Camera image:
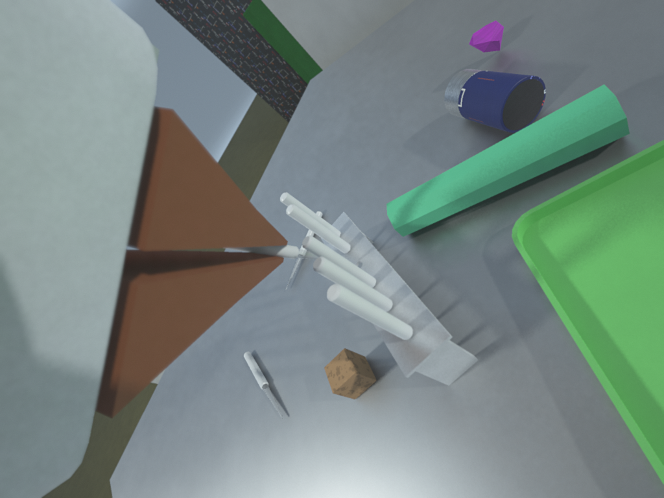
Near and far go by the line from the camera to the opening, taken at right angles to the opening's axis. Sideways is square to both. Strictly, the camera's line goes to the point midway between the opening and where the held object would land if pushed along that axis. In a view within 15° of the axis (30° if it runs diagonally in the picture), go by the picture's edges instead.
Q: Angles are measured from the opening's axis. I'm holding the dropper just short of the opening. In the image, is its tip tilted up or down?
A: Up
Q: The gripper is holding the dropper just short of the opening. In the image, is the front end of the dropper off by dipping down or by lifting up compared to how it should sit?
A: up
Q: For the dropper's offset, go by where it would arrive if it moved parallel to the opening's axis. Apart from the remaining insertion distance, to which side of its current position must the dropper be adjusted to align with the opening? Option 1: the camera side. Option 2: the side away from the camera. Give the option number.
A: 1
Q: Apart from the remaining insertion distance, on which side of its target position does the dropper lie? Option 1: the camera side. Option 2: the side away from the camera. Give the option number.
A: 2
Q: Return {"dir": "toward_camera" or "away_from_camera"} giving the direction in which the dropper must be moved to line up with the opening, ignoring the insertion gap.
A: {"dir": "toward_camera"}
